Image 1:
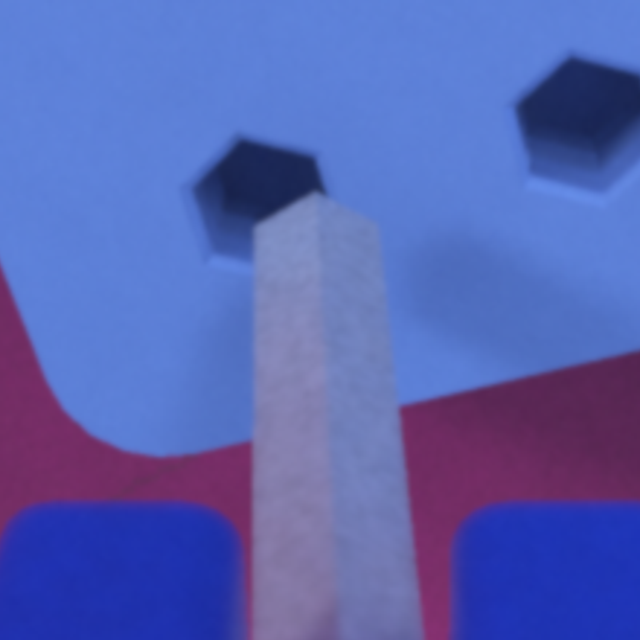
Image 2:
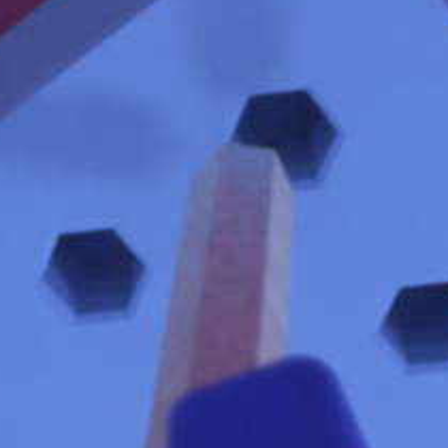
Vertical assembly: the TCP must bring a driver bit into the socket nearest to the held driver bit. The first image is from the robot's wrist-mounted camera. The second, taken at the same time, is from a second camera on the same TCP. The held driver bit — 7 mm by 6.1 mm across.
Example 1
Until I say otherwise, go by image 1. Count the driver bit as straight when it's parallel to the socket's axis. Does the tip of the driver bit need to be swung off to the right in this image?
Yes.

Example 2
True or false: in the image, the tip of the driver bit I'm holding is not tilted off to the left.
False

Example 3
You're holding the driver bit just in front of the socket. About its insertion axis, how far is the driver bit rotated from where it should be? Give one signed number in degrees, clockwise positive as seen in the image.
+15°

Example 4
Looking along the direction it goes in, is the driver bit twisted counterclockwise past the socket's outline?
No.

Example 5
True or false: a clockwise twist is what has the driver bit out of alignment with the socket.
True

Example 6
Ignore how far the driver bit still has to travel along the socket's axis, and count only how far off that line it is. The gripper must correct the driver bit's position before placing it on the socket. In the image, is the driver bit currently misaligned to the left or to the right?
To the right

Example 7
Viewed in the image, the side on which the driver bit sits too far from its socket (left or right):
Right
